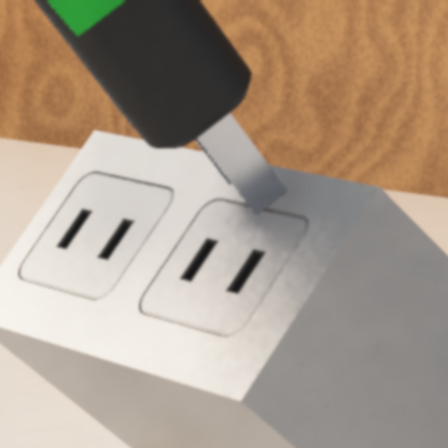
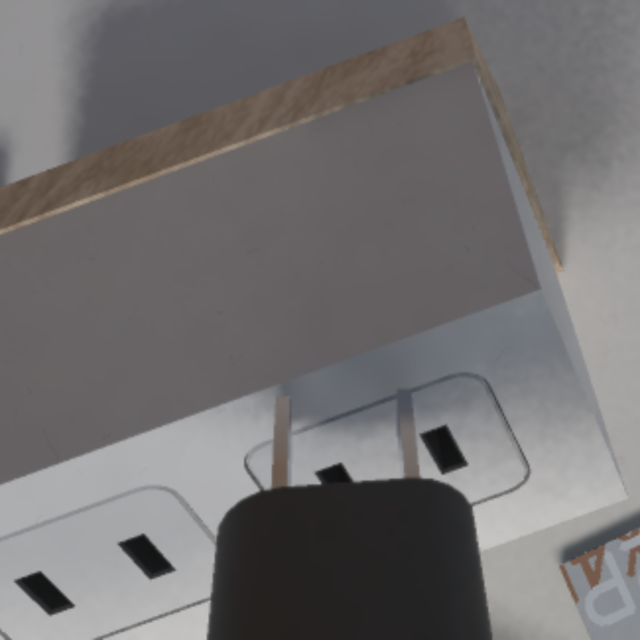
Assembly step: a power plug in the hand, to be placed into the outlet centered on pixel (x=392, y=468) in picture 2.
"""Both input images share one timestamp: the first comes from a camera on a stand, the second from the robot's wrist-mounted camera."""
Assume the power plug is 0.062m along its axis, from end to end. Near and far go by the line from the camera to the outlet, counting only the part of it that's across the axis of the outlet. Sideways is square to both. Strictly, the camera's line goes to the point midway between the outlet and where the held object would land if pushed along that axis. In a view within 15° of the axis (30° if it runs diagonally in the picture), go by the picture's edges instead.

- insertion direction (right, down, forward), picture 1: [0.52, 0.53, 0.67]

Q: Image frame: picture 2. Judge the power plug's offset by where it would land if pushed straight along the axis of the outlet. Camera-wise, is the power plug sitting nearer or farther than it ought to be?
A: nearer

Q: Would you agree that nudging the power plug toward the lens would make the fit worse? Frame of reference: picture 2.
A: Yes
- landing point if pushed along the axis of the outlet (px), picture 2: [343, 399]
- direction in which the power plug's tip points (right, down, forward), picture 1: [0.44, 0.65, 0.62]
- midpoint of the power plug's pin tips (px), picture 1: [257, 187]
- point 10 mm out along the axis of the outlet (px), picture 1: [181, 228]
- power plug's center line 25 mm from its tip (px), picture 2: [349, 601]
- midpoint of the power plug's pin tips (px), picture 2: [344, 413]

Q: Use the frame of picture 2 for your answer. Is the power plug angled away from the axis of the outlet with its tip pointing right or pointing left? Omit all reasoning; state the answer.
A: right
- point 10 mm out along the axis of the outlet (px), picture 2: [402, 543]

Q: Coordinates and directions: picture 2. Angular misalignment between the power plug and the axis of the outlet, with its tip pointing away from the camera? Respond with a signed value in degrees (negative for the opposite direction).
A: 9

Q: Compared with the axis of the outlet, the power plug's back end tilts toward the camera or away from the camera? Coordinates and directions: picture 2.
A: toward
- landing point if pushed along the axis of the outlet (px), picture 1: [265, 195]

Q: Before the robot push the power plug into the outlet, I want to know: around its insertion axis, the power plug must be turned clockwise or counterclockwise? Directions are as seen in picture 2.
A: Counterclockwise

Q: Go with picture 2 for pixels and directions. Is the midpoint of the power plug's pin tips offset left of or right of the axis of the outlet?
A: left

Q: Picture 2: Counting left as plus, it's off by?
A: 4.5 mm
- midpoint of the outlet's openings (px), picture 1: [222, 265]
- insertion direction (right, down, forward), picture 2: [-0.19, -0.57, 0.80]
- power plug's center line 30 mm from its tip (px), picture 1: [152, 47]

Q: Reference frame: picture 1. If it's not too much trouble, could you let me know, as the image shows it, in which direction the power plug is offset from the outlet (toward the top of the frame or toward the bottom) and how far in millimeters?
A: Toward the top of the frame, 12.9 mm

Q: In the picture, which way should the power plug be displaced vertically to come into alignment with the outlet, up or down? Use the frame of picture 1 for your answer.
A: Down
